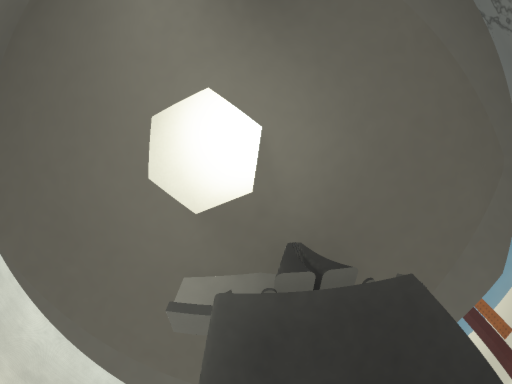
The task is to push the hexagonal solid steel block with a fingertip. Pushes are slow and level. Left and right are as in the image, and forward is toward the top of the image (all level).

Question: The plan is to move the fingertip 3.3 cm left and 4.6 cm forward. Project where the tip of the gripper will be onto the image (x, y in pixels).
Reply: [227, 170]

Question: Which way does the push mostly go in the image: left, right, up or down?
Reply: up

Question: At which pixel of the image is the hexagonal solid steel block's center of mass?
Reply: [207, 149]

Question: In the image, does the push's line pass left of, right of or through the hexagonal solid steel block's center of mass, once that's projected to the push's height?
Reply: Through it

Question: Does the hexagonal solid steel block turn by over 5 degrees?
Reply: No.

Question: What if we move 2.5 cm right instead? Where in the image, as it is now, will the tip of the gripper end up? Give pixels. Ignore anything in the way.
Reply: [335, 252]

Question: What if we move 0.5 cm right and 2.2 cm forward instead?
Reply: [306, 217]
